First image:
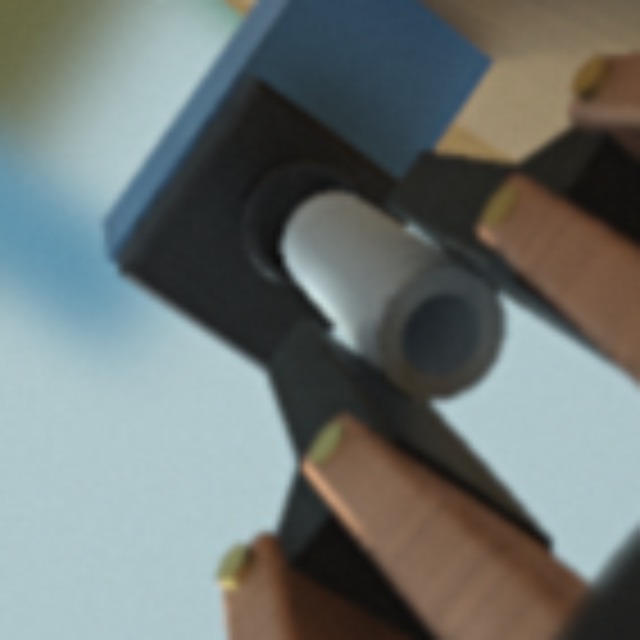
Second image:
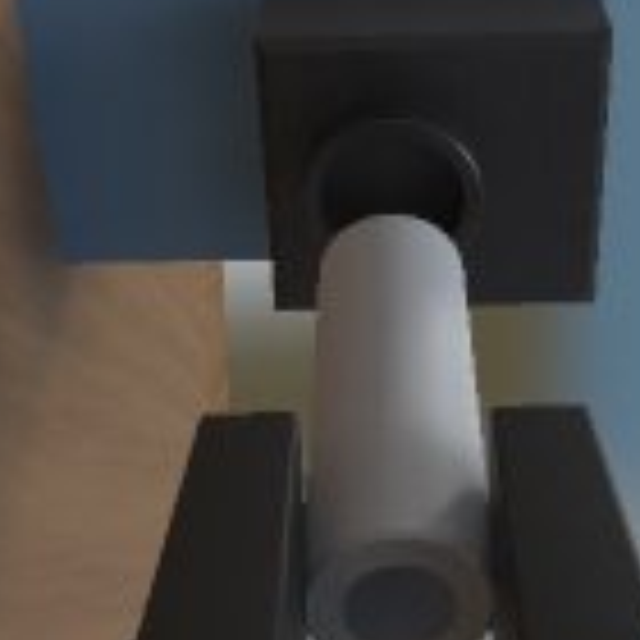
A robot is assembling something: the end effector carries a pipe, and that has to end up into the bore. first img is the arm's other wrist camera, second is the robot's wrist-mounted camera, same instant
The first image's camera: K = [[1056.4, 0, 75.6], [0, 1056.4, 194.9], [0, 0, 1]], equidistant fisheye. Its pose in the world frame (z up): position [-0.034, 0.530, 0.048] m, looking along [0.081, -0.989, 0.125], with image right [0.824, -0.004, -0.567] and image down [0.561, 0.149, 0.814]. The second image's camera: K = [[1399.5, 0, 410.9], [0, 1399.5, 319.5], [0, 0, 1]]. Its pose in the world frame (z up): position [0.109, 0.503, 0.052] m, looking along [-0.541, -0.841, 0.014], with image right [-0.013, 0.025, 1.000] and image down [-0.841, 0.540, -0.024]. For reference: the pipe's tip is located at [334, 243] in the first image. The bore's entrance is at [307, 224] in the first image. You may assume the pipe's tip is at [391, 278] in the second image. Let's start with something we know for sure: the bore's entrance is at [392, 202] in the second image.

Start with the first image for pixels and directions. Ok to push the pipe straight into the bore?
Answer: Yes. It's lined up and straight, so guide it straight in.

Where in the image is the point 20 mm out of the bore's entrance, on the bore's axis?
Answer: [331, 245]

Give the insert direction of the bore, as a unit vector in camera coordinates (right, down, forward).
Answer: [0.00, -0.15, 0.99]

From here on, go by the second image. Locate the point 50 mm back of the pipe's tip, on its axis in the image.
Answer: [398, 560]

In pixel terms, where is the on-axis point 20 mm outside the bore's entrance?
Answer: [394, 280]

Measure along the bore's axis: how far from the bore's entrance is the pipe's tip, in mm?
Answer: 19.8 mm

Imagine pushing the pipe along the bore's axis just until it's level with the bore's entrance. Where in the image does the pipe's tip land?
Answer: [389, 201]

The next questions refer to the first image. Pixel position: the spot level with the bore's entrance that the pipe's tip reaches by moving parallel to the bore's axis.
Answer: [309, 223]
